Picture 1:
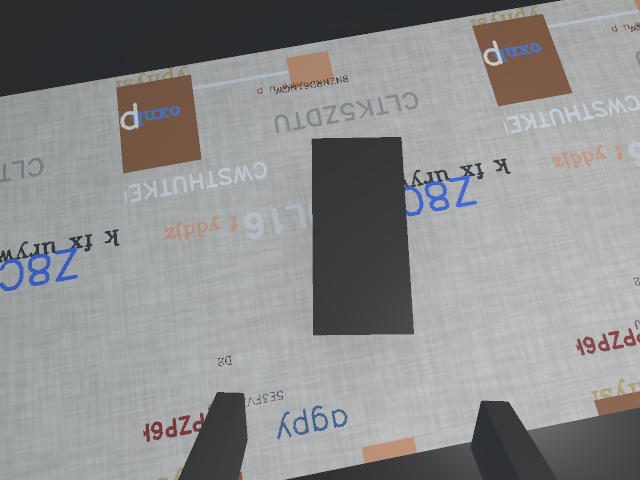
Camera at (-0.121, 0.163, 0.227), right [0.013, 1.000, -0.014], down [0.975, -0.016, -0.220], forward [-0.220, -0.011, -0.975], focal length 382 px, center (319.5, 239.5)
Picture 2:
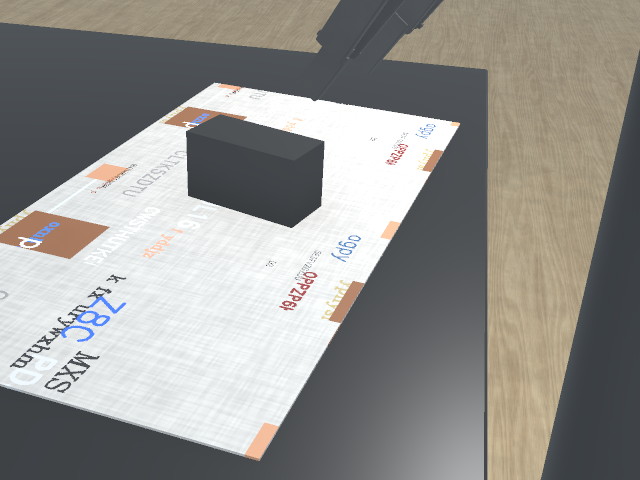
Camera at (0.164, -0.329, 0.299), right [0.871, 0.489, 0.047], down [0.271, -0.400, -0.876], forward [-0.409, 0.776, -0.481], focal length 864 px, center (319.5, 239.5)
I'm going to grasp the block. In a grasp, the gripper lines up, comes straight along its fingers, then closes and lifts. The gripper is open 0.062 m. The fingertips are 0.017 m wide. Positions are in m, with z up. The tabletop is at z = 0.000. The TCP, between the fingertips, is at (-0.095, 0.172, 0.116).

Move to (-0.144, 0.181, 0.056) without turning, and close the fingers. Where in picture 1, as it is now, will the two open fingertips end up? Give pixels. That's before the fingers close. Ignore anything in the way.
(296, 269) and (433, 273)

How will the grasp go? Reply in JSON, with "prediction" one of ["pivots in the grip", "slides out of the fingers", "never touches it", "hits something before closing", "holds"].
{"prediction": "holds"}
